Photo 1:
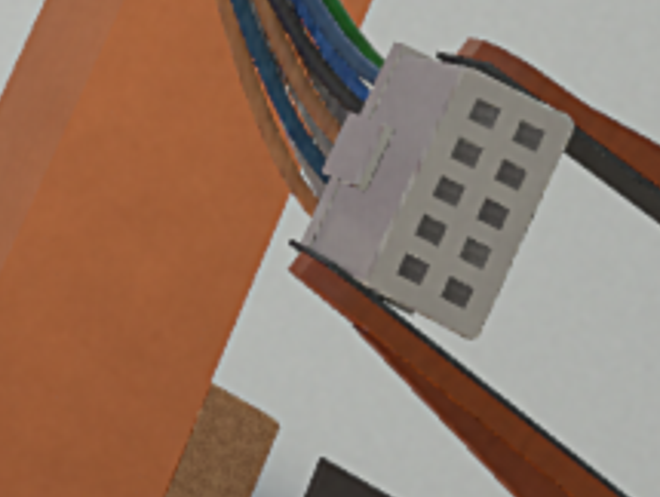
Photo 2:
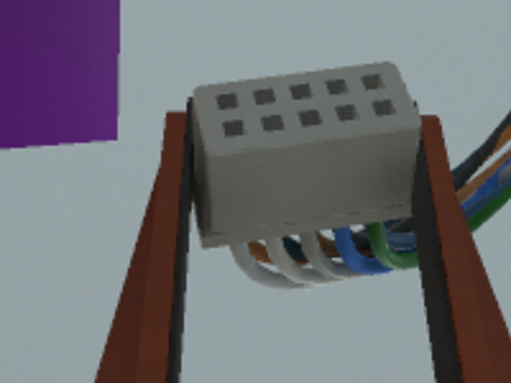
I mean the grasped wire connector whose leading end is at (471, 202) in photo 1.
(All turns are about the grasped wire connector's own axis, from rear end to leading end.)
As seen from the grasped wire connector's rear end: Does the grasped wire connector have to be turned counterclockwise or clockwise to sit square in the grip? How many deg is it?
12° counterclockwise
